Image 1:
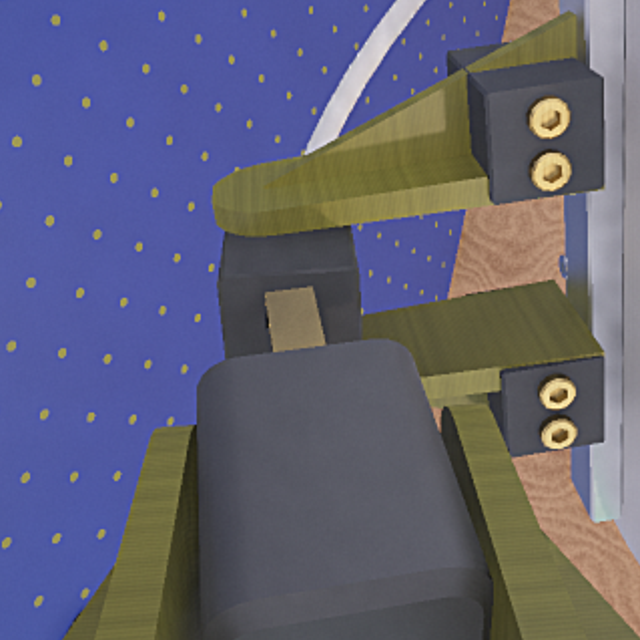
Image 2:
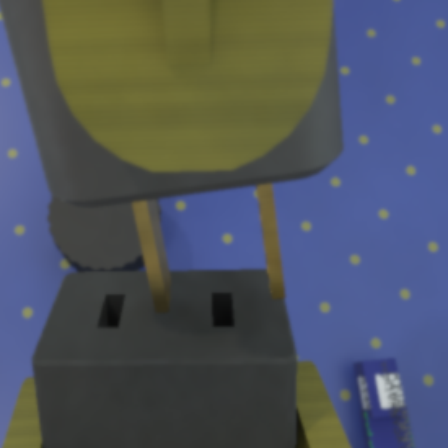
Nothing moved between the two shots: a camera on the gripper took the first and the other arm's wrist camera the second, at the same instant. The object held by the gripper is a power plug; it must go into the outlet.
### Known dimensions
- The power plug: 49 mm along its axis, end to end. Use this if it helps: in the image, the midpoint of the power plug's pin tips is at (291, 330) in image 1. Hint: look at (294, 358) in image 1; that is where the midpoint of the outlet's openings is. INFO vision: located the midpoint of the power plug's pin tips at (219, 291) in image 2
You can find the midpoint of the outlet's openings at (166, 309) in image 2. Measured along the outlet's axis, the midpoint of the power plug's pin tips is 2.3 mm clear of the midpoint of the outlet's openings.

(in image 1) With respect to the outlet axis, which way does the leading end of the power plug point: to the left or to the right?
Left

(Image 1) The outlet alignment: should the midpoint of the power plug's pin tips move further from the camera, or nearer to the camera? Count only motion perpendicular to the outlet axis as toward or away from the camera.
Further

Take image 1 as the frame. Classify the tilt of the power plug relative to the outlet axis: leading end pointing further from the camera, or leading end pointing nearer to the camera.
Nearer

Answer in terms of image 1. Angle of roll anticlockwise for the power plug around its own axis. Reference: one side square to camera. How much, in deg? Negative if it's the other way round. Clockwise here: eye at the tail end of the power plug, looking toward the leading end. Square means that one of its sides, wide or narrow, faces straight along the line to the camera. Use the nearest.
-4.5

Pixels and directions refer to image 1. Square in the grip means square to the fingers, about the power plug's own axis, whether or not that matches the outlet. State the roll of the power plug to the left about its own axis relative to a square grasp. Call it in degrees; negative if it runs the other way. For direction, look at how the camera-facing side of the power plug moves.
-0.3
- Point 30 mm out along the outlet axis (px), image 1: (297, 521)
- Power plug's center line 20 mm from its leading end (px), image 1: (311, 442)
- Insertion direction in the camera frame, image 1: [-0.05, -0.37, 0.93]
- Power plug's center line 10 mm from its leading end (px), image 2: (206, 213)
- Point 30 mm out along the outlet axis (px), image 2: (154, 46)
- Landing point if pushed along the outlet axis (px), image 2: (220, 308)
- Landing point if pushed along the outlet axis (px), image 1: (291, 320)
